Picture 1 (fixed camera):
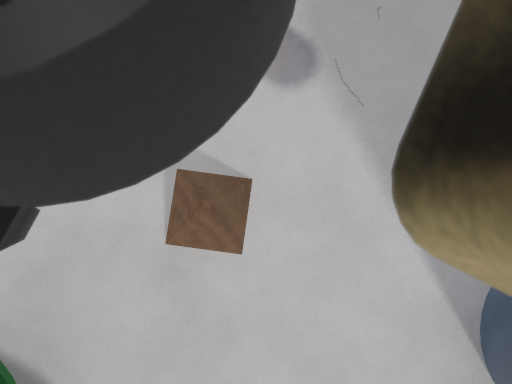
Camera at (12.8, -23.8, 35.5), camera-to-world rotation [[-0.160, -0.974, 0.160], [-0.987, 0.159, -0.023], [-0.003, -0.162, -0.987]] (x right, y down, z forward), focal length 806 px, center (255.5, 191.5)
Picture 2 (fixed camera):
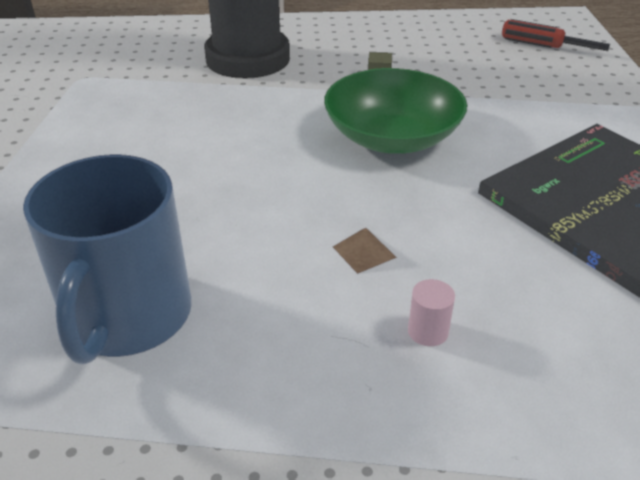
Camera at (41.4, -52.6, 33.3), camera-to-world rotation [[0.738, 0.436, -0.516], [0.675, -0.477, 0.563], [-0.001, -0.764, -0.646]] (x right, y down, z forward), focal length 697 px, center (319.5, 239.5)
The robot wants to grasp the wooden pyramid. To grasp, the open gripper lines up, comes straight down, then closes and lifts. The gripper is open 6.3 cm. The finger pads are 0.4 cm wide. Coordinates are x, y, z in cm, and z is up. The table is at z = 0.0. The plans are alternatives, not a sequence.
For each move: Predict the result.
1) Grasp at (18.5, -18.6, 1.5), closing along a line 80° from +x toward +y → A finger hits the wooden pyramid on the way in.
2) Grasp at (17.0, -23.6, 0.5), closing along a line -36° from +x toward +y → It slips out as the fingers close.
